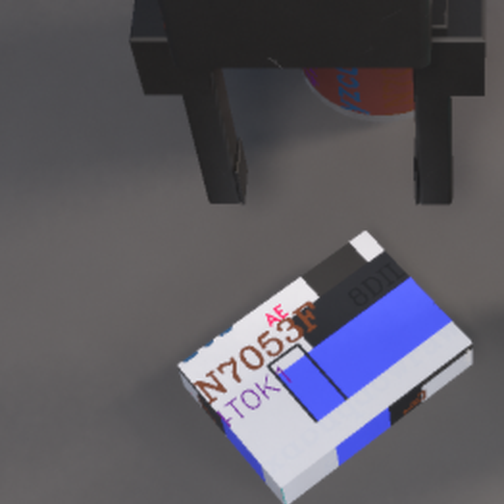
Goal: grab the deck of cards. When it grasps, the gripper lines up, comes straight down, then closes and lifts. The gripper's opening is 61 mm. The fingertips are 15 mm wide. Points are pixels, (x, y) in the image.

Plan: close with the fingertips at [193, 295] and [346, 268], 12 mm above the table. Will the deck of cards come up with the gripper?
No.
